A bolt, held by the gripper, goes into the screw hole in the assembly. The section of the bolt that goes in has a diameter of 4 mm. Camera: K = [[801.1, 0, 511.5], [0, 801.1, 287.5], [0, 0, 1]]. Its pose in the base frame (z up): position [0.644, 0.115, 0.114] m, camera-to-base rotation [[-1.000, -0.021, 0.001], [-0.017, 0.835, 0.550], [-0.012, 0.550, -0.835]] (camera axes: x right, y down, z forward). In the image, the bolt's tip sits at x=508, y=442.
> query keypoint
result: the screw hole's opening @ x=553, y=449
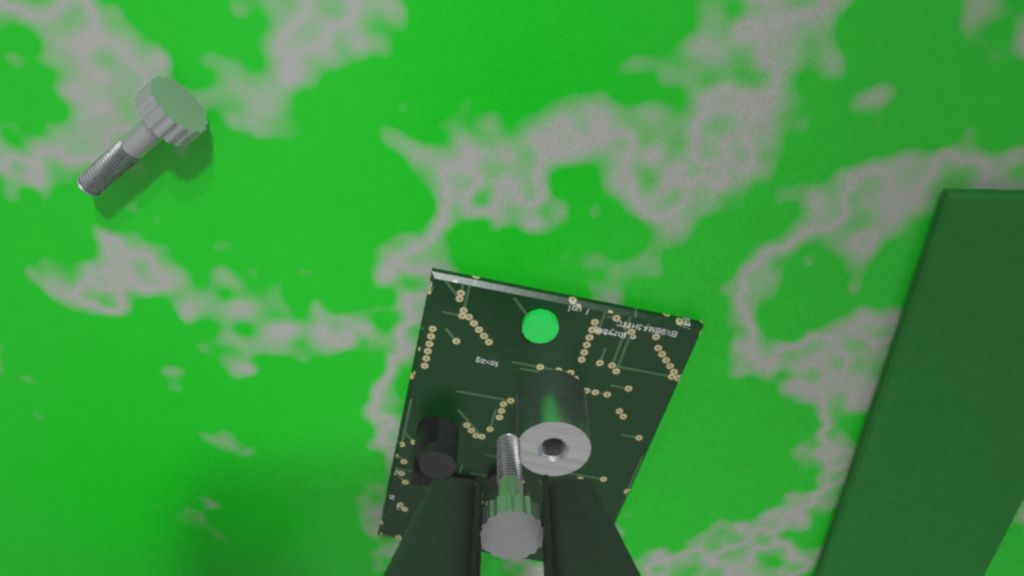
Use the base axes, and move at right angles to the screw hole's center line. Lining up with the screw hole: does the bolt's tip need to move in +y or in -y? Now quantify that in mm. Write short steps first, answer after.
Move right ≈ 7.6 mm, along [-1.00, -0.04, 0.00]
Move away from the camera ≈ 2.0 mm, along [-0.04, 1.00, 0.00]
y: 7.6 × -0.04 + 2.0 × 1.0 = 1.7 mm
Answer: +y, 1.7 mm
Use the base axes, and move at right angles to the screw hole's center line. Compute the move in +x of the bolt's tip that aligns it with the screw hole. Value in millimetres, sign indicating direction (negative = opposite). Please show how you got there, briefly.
Move right ≈ 7.6 mm, along [-1.00, -0.04, 0.00]
Move away from the camera ≈ 2.0 mm, along [-0.04, 1.00, 0.00]
x: 7.6 × -1.0 + 2.0 × -0.04 = -7.7 mm
Answer: -7.7
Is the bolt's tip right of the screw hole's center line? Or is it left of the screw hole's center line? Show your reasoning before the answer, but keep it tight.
Tip at x=508, y=442, screw hole at x=553, y=449
Gap along the axis ≈ 0.4 mm
Pushed straight in, it lands at x=508, y=441
Its miss has a component of 44.8 px left
Scale that way ≈ 5.93 px/mm
Offset = 44.8 / 5.93 = 7.6 mm
Answer: Left
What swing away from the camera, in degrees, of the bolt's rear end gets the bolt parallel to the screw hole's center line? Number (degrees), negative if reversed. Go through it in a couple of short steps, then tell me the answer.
If it were straight, the bolt would be seen about 44° from end-on
It's seen about 38° from end-on
Its rear end leans 44 - 38 = 6° toward the camera, so its tip points away from the camera
Answer: 6
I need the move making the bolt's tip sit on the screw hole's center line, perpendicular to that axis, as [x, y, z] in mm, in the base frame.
[-7.6, 1.8, 0.0]
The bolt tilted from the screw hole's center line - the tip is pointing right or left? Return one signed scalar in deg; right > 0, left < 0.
-3
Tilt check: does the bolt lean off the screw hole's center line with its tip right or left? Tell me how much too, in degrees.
Left, 3 degrees
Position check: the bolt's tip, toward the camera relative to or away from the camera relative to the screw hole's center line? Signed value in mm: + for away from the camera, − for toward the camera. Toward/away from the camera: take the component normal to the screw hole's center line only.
-2.0
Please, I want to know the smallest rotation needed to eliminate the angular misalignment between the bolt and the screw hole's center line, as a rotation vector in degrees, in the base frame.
[-6, 2, 0]
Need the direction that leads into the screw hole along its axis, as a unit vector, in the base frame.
[0.00, 0.00, -1.00]
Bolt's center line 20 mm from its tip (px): x=512, y=528
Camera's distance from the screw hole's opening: 13.8 cm
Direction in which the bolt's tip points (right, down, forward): [-0.03, -0.46, 0.89]
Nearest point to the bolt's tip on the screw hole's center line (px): x=553, y=451
